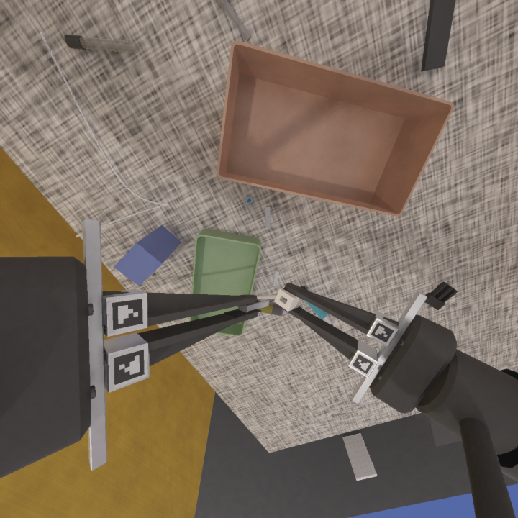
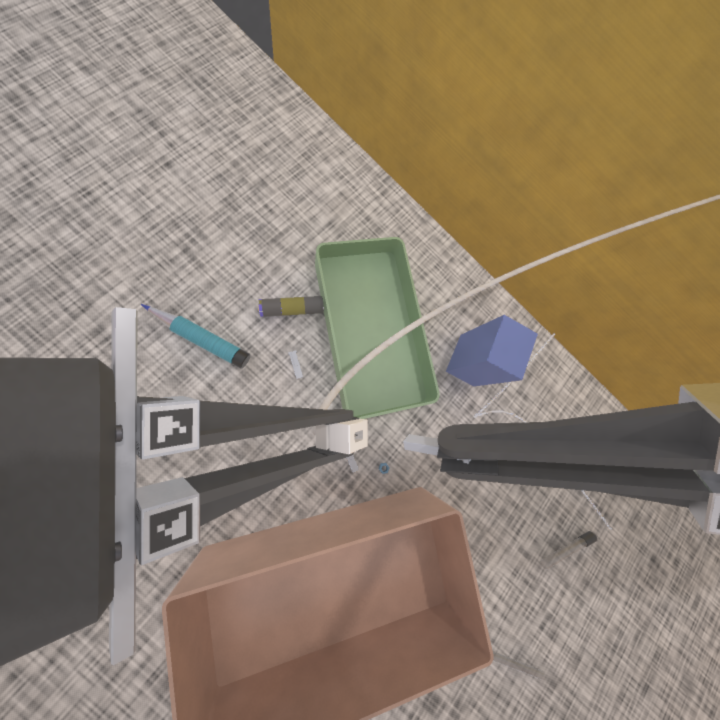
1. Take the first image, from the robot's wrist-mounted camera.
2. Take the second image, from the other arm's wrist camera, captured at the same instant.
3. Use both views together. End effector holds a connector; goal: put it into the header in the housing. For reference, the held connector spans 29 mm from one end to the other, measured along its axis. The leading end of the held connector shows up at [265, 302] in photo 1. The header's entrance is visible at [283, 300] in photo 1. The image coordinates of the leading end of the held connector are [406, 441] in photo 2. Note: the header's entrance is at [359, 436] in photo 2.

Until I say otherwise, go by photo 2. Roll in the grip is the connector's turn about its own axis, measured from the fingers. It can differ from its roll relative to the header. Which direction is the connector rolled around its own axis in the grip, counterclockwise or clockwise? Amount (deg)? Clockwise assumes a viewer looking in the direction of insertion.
Unclear from this view: somewhere between 29 degrees clockwise and 2 degrees counterclockwise. I'd look again from closer, or from another side.
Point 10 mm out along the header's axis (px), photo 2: [375, 438]
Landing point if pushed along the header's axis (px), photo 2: [362, 434]
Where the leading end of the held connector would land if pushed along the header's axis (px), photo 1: [281, 298]
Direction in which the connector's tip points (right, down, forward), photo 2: [-0.84, -0.01, 0.54]
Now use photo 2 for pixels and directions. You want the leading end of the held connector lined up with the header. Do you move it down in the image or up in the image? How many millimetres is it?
Down, 0.8 mm
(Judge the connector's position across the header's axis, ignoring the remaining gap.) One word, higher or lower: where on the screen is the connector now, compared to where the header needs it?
higher
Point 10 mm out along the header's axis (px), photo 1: [277, 301]
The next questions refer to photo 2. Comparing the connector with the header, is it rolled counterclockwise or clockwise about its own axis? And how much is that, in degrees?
Can't tell exactly from this view: somewhere between 3 degrees clockwise and 28 degrees counterclockwise. A closer look or another angle would help.
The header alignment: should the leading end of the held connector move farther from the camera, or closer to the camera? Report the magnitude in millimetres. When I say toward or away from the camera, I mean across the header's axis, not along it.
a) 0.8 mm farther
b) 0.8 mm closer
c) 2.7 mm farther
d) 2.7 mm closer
d
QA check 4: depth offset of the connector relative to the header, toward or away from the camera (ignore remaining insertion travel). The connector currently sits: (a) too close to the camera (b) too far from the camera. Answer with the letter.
b
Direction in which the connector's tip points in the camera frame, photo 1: [0.62, 0.04, 0.79]
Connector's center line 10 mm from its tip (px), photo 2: [426, 445]
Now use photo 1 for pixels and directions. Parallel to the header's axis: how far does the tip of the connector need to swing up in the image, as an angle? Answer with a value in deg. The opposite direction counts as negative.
2
